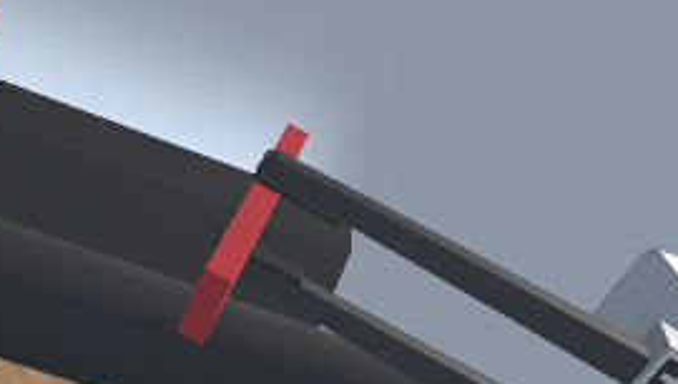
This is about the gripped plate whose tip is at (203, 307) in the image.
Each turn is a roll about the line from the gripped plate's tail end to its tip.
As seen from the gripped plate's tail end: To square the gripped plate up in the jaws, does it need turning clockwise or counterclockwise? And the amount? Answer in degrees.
6 deg counterclockwise
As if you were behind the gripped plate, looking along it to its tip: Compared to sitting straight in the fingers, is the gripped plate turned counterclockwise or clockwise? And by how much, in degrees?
6 deg clockwise
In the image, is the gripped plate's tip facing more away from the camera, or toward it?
toward
